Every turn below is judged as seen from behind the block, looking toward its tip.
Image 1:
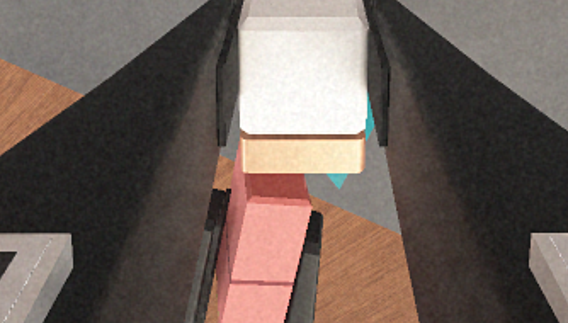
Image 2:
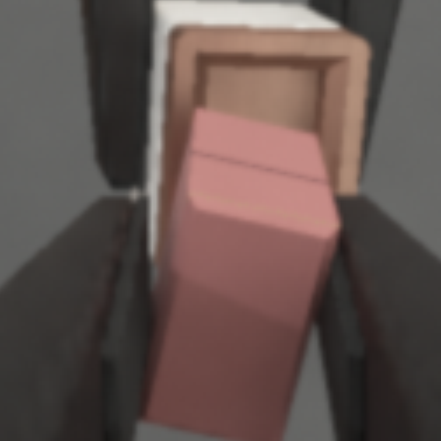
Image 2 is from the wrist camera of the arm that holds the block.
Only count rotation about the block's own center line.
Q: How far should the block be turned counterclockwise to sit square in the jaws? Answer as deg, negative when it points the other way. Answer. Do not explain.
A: 14.0
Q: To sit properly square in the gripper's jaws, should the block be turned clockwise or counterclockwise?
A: Counterclockwise
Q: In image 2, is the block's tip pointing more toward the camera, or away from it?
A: Away
